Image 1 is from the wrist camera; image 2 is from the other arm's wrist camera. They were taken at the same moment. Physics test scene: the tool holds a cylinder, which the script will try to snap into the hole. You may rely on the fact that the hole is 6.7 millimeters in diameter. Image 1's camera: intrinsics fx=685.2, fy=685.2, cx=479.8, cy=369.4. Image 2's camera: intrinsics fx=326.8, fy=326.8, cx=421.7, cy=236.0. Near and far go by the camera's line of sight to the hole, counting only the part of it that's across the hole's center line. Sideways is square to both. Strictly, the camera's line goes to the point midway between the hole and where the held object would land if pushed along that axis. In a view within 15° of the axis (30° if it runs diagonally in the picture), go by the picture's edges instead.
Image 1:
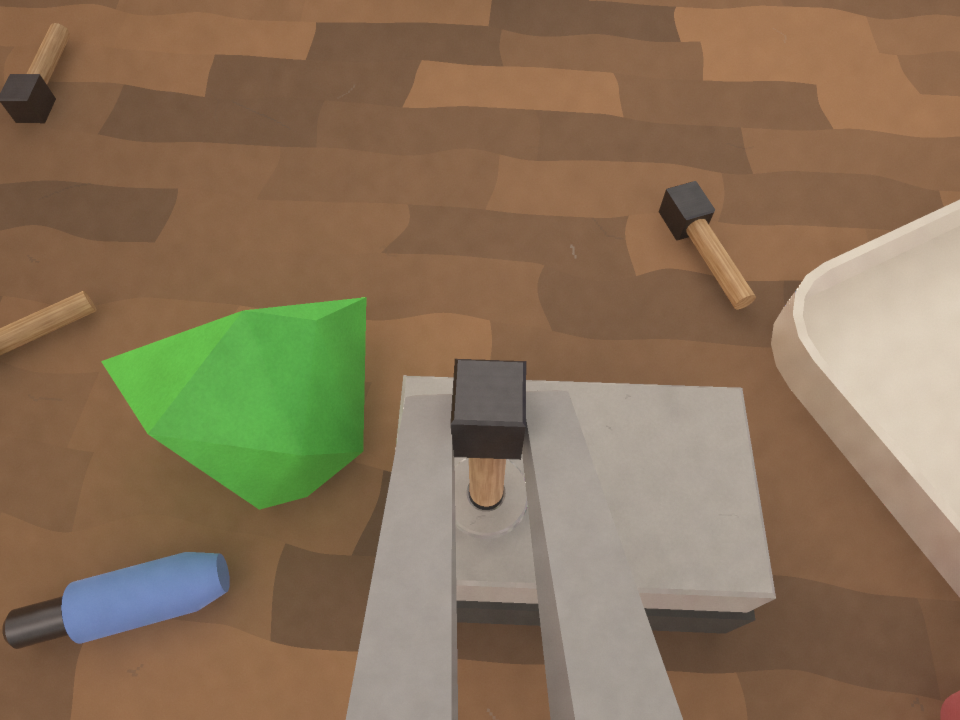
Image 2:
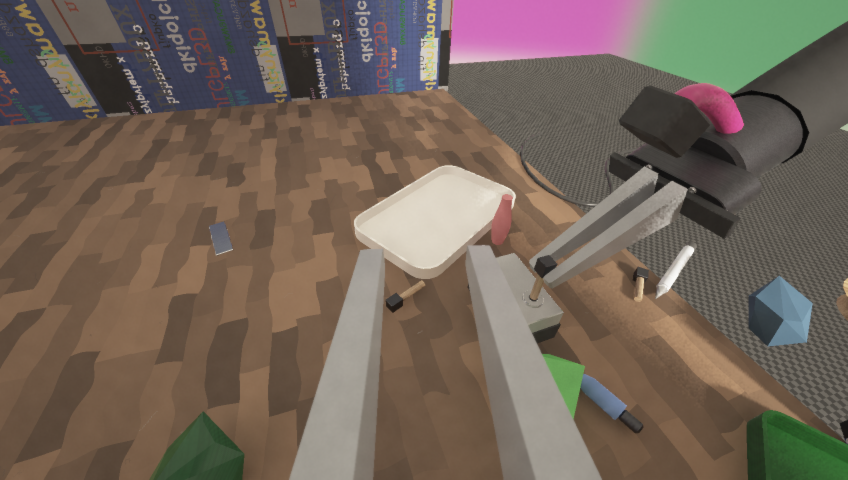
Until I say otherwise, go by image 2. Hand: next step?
It's lined up and straight, so slide it straight in.
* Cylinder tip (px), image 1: (486, 490)
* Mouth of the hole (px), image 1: (486, 492)
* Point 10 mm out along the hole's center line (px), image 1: (486, 474)
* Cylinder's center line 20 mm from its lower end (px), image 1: (487, 450)
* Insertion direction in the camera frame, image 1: [0.00, 0.48, 0.88]
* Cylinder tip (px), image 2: (533, 296)
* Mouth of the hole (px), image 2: (533, 297)
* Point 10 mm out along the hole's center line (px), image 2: (536, 289)
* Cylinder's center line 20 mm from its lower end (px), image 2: (540, 280)
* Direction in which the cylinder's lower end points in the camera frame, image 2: [-0.02, 0.75, 0.66]
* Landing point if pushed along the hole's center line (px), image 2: (533, 297)
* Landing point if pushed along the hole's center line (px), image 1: (486, 492)
